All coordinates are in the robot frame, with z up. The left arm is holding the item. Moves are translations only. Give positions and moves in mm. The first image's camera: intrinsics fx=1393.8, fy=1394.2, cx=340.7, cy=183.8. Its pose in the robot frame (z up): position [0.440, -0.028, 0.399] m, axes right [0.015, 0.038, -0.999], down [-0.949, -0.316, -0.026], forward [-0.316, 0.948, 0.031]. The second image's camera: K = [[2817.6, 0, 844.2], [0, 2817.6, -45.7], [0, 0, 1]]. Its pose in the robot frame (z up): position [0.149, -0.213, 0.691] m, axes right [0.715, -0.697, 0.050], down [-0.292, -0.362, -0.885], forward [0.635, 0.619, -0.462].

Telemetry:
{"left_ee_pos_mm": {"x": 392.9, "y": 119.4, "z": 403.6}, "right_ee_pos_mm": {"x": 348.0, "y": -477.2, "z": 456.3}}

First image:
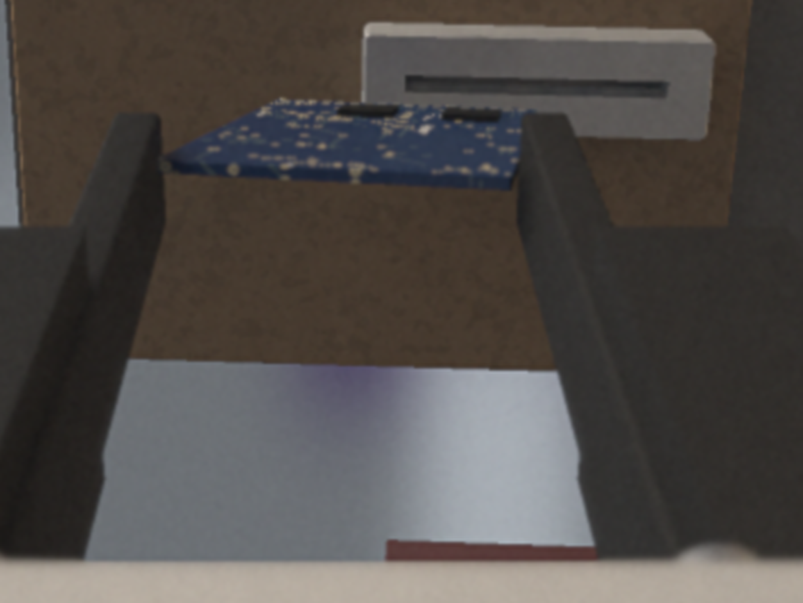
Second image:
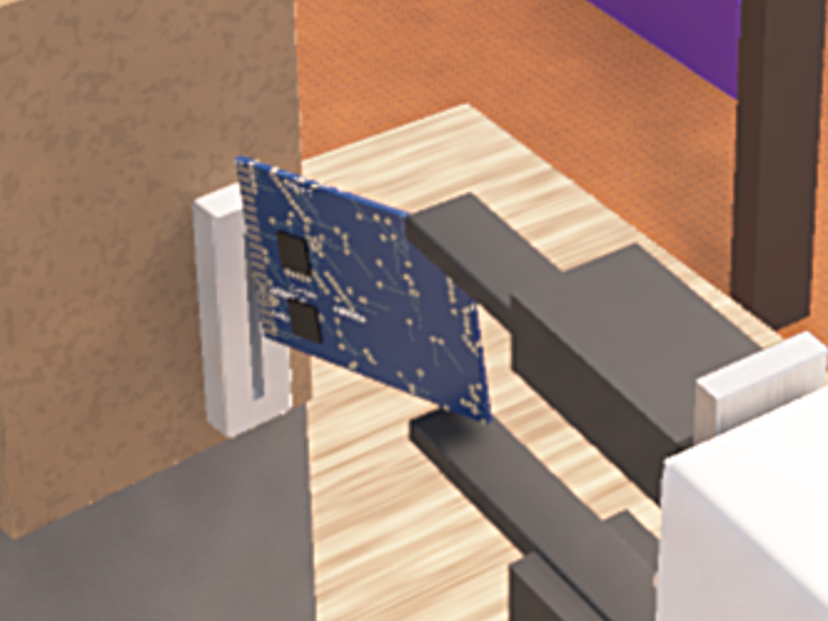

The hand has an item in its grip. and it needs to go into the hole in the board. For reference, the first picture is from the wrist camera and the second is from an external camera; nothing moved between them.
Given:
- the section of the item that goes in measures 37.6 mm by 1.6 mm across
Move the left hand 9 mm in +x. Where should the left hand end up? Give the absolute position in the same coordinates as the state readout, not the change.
{"x": 401.9, "y": 119.4, "z": 403.6}
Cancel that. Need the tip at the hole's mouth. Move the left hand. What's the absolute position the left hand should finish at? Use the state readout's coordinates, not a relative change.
{"x": 395.5, "y": 124.1, "z": 384.4}
